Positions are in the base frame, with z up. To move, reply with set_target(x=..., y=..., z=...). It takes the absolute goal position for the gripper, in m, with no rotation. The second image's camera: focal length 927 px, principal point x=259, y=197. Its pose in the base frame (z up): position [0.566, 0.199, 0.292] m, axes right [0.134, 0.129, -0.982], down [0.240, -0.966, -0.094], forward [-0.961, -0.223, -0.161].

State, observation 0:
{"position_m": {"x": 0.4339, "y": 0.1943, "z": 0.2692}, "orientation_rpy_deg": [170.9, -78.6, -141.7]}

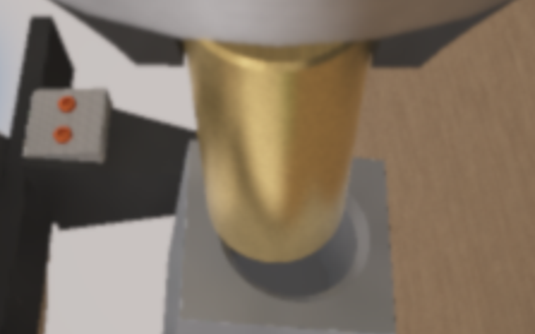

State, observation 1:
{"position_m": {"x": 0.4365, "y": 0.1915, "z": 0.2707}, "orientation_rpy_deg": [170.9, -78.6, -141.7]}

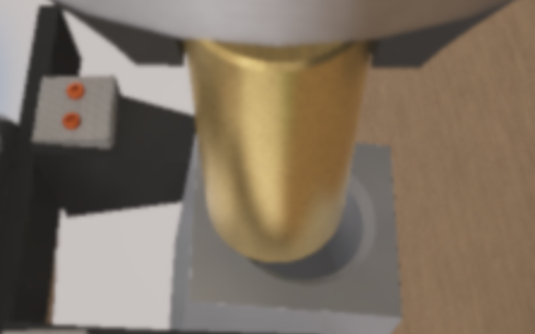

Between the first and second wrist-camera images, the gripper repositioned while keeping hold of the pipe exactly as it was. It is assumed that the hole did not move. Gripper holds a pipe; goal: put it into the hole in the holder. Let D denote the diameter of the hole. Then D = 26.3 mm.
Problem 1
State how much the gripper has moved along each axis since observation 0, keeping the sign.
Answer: {"x": 0.0026, "y": -0.0028, "z": 0.0015}
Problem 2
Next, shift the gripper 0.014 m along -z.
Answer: set_target(x=0.4365, y=0.1915, z=0.2567)
